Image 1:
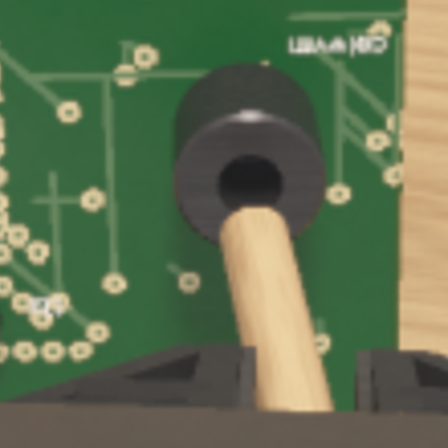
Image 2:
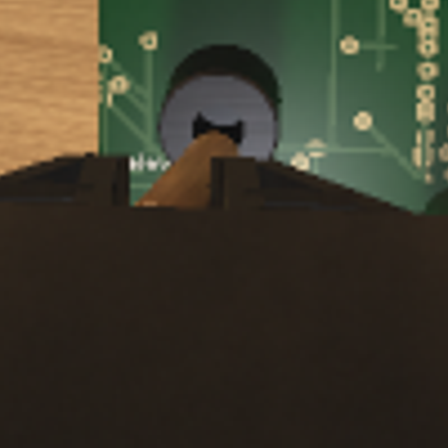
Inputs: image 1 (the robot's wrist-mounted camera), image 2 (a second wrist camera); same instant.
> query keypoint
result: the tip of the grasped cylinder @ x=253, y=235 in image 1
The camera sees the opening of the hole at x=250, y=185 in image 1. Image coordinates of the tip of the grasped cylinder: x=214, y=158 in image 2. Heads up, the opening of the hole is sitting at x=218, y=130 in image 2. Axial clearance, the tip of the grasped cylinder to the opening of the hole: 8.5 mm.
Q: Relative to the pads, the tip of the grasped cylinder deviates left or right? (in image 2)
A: Right
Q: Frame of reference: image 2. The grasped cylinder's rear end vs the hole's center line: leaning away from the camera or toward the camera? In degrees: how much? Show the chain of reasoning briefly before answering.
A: Tip at x=214, y=158
20 mm back along its center line: x=176, y=205
If it were straight, that would be at x=200, y=240
The difference has a component of 28.7 px toward the camera
At about 12.39 px/mm, that's 28.7 / 12.39 = 2.3 mm
Its rear end leans asin(2.3 / 20) = 7° that way, so its tip points away from the camera
Answer: Toward, 7 degrees
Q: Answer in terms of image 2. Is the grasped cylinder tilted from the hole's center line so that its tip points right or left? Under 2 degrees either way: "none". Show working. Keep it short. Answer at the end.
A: Tip at x=214, y=158
20 mm back along its center line: x=176, y=205
If it were straight, that would be at x=200, y=240
The difference has a component of 29.1 px left
At about 13.12 px/mm, that's 29.1 / 13.12 = 2.2 mm
Its rear end leans asin(2.2 / 20) = 6° that way, so its tip points right
Answer: Right
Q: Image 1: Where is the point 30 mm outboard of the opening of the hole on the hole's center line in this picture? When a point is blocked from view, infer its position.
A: x=267, y=393
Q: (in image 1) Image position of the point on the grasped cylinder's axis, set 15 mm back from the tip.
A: x=283, y=364
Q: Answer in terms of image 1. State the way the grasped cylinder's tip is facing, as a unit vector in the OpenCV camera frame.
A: [-0.13, -0.50, 0.85]
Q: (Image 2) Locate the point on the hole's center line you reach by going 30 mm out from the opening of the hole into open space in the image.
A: x=198, y=246
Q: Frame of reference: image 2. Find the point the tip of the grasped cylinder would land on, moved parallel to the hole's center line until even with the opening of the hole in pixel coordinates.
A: x=218, y=130
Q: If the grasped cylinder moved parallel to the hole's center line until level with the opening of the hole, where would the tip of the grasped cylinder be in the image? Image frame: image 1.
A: x=249, y=184
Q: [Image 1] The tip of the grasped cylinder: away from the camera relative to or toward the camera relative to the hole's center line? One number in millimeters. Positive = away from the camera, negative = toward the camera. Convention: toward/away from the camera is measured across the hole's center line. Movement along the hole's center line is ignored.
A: -0.1
